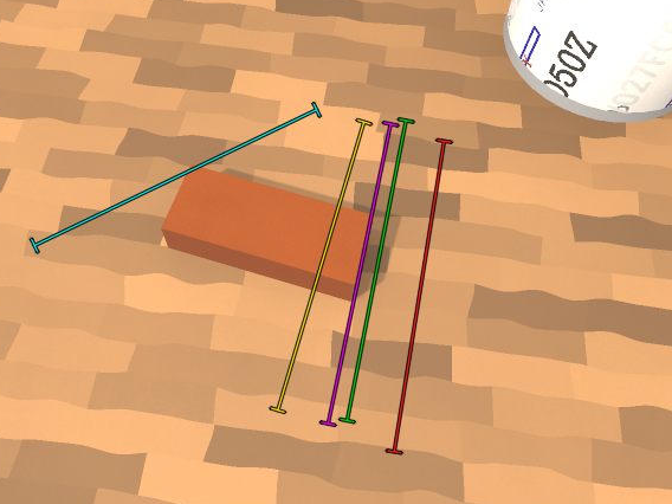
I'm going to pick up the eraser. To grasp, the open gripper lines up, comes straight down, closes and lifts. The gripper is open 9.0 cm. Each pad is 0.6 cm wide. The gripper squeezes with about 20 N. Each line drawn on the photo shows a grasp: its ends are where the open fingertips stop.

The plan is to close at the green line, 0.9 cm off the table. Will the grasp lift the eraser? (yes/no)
no
